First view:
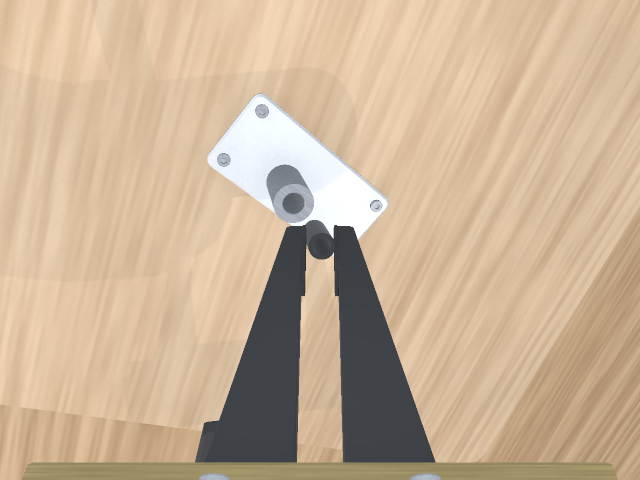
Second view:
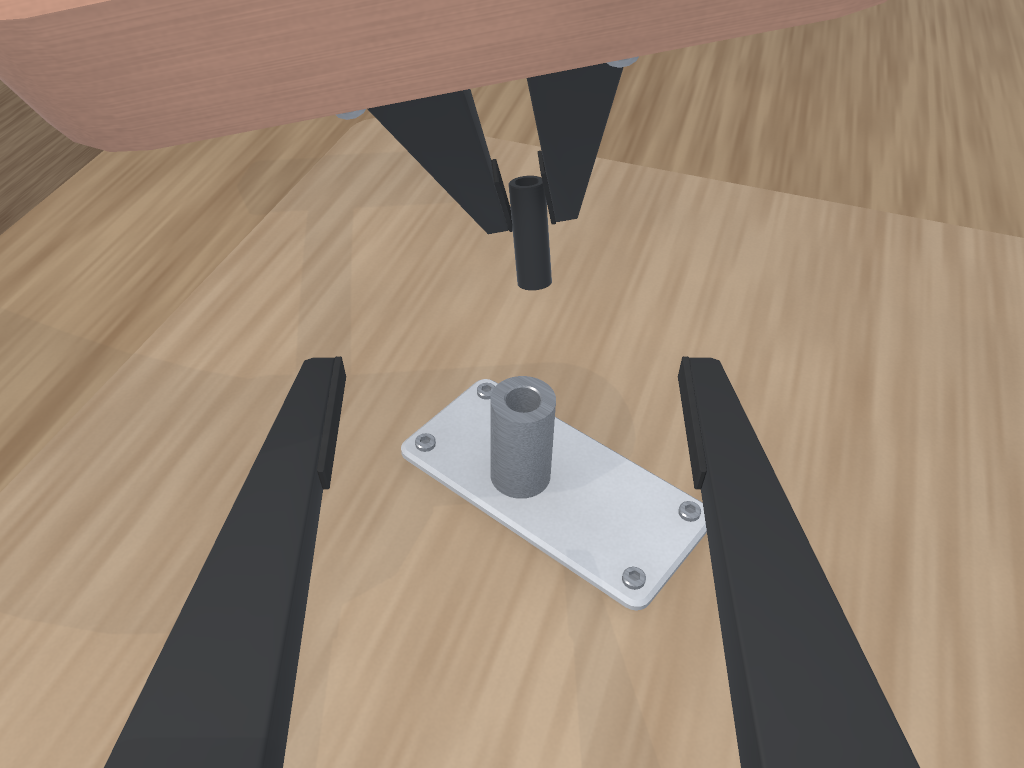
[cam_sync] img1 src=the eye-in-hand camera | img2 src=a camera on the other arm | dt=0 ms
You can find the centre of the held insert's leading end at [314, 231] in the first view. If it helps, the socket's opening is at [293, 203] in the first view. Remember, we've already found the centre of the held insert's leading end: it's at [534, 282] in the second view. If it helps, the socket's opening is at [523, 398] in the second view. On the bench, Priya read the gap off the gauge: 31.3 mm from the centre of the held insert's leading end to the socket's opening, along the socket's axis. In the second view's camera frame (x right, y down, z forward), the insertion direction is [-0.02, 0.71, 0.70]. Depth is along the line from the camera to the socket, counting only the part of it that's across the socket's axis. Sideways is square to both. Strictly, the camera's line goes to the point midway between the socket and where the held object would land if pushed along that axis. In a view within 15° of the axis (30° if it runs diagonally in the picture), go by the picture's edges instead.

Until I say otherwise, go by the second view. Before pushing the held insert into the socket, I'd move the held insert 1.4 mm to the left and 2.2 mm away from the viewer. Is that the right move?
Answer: No. That move goes the wrong way. Swing the held insert's back end 6 degrees to the right and 12 degrees toward the viewer, pivoting on its tip. Shift the held insert 1.4 mm to the left and 2.2 mm toward the viewer. Then guide it straight in.
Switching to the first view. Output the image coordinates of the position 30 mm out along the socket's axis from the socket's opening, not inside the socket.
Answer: [308, 236]
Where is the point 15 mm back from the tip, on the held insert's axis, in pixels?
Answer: [319, 241]
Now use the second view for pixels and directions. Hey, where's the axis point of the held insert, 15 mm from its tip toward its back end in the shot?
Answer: [529, 212]
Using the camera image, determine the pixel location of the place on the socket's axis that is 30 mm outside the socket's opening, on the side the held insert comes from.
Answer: [527, 294]
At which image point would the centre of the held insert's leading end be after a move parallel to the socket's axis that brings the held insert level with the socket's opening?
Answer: [529, 392]
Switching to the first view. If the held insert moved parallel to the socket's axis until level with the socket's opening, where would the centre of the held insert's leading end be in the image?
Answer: [298, 197]
